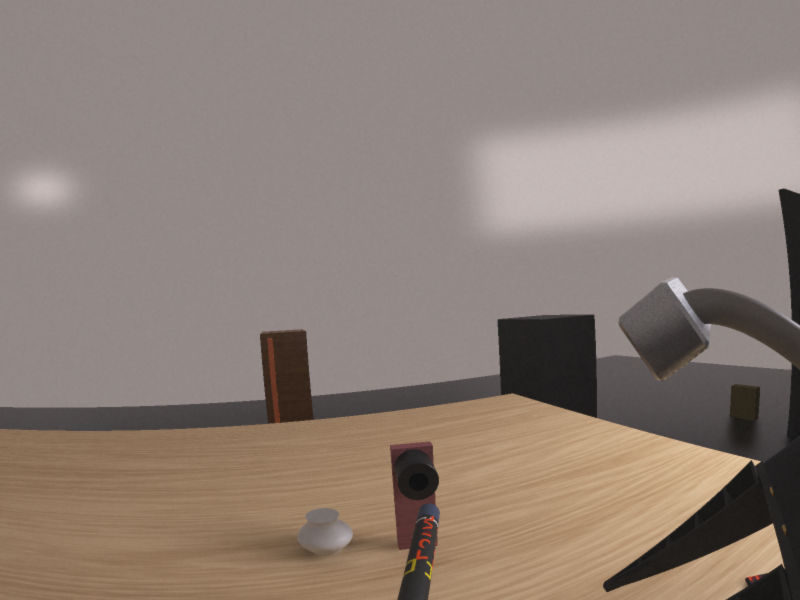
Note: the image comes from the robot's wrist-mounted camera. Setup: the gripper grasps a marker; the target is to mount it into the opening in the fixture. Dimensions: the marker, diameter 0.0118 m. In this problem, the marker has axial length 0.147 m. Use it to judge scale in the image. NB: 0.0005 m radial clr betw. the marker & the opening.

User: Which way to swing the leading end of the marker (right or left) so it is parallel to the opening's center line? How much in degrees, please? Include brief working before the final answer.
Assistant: Leading end at (429, 511)
50 mm back along its center line: (420, 561)
If it were straight, that would be at (446, 558)
The difference has a component of 25.8 px left
At about 2.24 px/mm, that's 25.8 / 2.24 = 11.5 mm
Its back end leans asin(11.5 / 50) = 13° that way, so its leading end points right
Answer: left, 13°
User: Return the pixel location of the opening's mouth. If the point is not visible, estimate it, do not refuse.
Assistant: (418, 482)
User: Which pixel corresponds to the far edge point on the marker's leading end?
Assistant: (431, 519)
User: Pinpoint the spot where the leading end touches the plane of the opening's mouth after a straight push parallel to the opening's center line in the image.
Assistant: (418, 483)
